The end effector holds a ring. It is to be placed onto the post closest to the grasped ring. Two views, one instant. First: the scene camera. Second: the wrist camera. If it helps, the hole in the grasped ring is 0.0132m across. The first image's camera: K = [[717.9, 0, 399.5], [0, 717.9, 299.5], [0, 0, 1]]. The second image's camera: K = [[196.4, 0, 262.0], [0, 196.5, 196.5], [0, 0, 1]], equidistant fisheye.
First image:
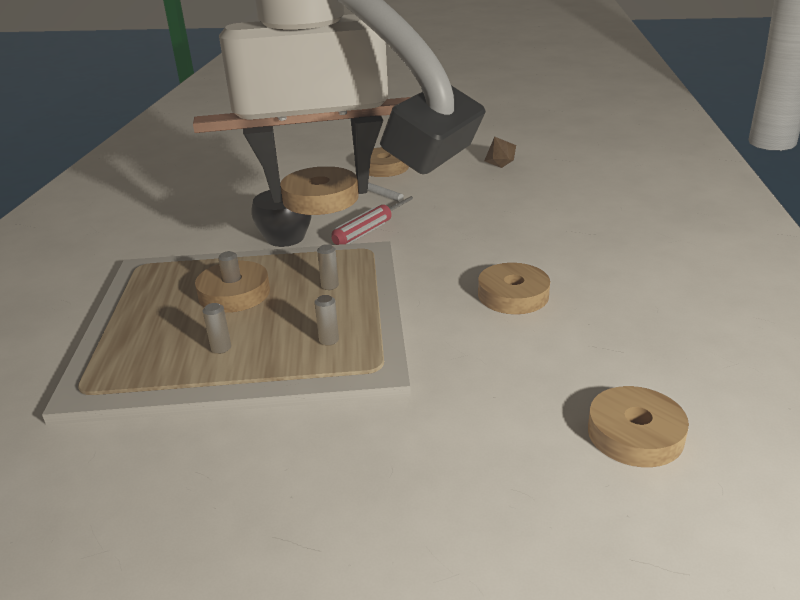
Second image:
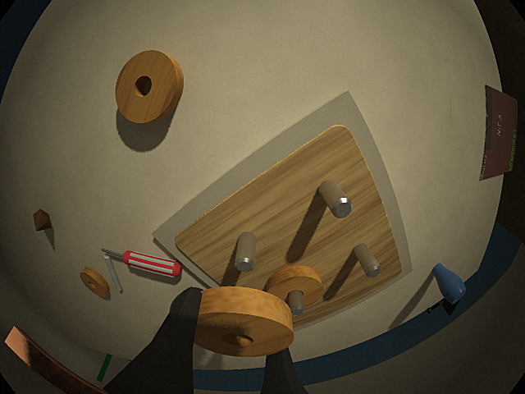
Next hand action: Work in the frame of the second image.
It's lined up and straight, so guide it straight on.
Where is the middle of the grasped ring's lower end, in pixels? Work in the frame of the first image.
(320, 198)
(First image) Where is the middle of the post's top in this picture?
(325, 247)
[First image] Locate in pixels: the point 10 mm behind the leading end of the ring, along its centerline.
(319, 183)
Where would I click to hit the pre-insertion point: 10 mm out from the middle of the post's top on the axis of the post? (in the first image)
(324, 233)
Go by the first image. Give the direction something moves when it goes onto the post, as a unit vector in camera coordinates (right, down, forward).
[0.04, 0.85, 0.53]
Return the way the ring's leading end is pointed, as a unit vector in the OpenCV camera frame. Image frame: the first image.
[0.04, 0.85, 0.53]
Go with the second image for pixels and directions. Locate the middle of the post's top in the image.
(244, 267)
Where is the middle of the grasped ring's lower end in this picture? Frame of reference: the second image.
(239, 316)
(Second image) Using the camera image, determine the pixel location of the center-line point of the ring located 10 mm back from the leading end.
(237, 335)
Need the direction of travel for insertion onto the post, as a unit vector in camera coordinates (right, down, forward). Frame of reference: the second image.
[0.00, -0.41, 0.91]
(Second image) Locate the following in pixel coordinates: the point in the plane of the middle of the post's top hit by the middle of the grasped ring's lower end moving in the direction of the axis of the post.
(244, 267)
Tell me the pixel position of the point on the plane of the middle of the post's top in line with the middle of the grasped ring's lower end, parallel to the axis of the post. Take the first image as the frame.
(325, 247)
